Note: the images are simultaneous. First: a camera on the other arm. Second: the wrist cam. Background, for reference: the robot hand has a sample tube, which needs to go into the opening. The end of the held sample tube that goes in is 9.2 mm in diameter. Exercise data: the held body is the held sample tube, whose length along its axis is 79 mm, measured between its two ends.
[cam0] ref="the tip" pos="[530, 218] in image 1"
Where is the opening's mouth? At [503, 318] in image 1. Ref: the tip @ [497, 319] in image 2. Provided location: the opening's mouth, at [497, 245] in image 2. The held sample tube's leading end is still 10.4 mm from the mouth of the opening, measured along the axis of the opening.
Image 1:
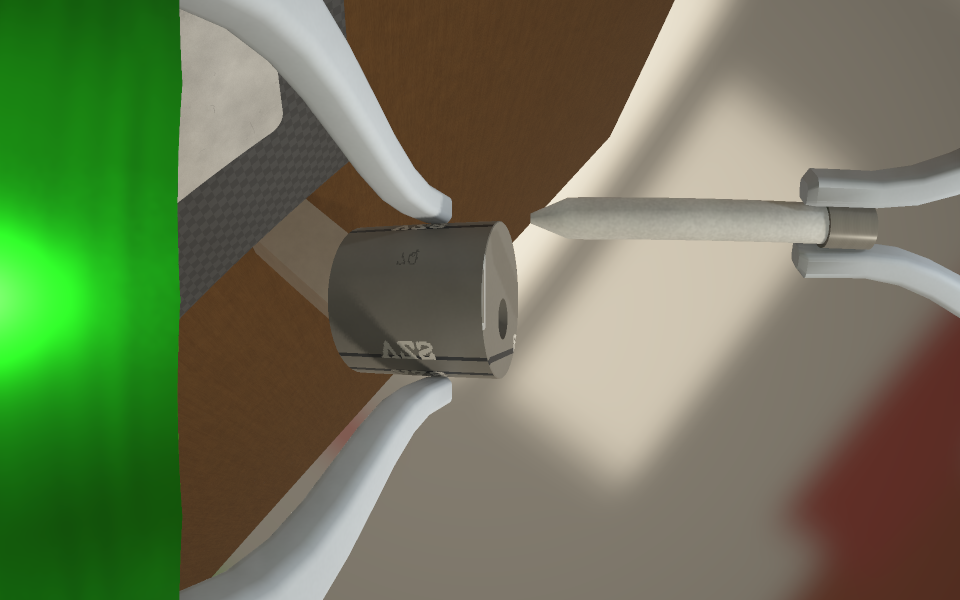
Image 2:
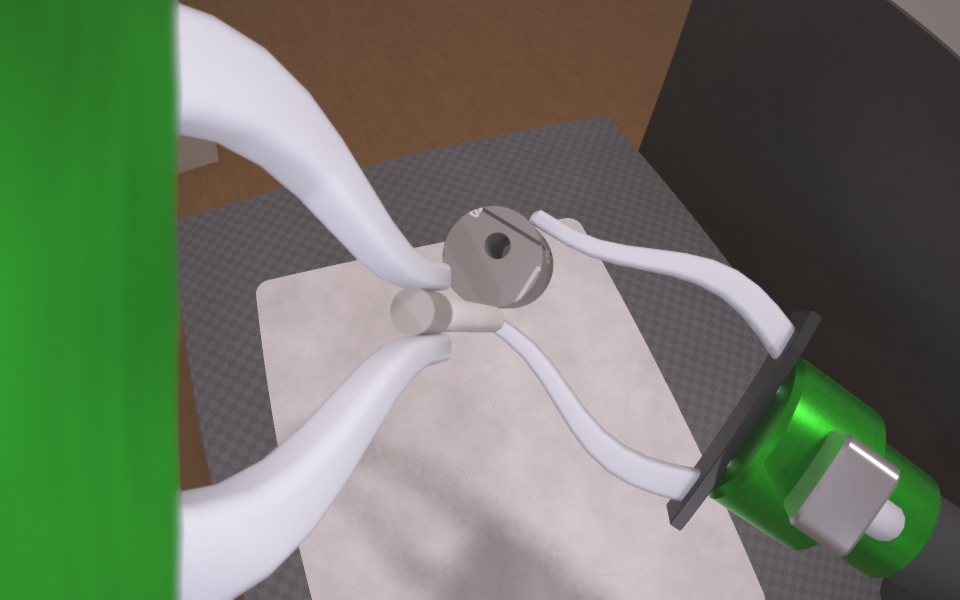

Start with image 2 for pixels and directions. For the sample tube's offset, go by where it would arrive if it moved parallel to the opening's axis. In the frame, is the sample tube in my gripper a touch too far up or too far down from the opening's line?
down

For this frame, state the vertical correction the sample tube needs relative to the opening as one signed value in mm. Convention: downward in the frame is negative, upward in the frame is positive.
+28.5 mm

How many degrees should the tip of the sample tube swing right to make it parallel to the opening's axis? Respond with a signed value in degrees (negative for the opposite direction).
-2

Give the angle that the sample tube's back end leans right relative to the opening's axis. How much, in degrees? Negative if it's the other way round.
-2

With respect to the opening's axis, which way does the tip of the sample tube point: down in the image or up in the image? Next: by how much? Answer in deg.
down, 2°

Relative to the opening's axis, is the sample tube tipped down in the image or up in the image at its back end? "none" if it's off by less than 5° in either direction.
none
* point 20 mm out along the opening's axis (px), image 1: [581, 319]
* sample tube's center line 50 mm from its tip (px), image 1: [754, 220]
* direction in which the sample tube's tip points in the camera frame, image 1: [-0.98, -0.01, 0.21]
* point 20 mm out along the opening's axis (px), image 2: [485, 239]
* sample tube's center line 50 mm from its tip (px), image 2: [453, 315]
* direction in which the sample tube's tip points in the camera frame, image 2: [0.28, 0.06, 0.96]
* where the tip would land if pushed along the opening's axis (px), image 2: [503, 319]
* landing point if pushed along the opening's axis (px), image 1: [485, 220]
